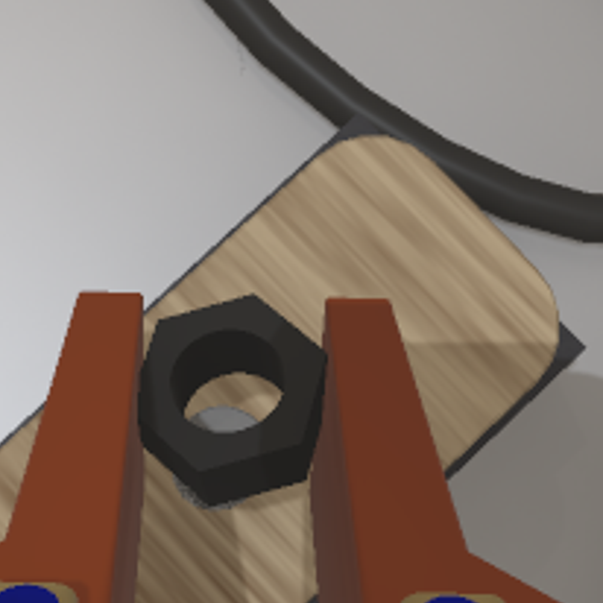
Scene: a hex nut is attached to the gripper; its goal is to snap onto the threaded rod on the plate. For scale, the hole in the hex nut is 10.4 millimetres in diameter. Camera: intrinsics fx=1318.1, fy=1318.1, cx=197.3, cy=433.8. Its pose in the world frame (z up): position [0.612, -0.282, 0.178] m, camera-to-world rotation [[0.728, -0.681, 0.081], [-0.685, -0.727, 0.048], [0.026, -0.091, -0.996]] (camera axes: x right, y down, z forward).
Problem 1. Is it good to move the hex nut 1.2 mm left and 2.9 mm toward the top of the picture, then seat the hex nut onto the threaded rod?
Not yet. That move goes the wrong way. Swing the hex nut's top 9 degrees right and 20 degrees toward the bottom of the picture, pivoting on its bottom. Shift the hex nut 1.2 mm left and 2.9 mm toward the bottom of the picture. Then guide it straight on.

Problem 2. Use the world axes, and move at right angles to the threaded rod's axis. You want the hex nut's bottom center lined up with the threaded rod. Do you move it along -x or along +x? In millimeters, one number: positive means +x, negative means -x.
-2.8

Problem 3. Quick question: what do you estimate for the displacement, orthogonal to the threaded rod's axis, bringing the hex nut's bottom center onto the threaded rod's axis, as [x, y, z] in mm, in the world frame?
[-2.8, -1.3, 0.0]

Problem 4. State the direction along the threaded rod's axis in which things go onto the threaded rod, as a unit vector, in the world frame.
[0.00, 0.00, -1.00]
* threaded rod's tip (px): (222, 454)
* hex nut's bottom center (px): (236, 421)
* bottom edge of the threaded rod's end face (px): (222, 503)
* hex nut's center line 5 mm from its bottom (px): (231, 397)

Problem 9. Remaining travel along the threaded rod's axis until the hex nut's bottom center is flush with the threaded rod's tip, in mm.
Unclear from nearly end-on: roughly 0 to 9 mm. A side view would help.
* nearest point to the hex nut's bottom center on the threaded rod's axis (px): (224, 451)
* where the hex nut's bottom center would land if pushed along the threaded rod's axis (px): (234, 425)
